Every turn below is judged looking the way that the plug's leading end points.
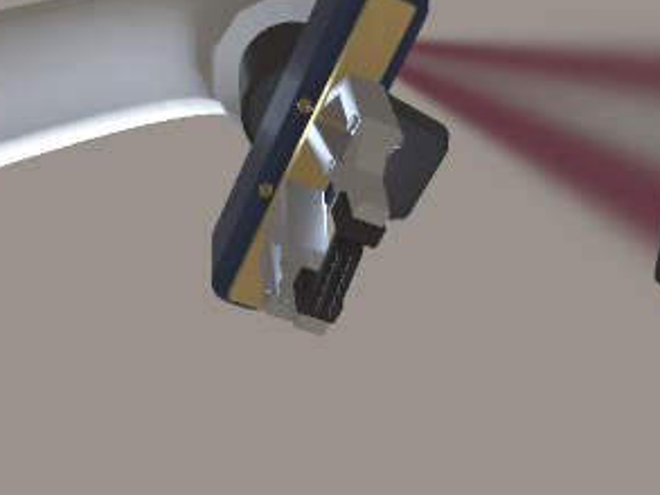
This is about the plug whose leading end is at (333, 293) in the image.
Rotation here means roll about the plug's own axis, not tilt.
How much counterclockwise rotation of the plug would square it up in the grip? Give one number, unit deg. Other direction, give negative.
5
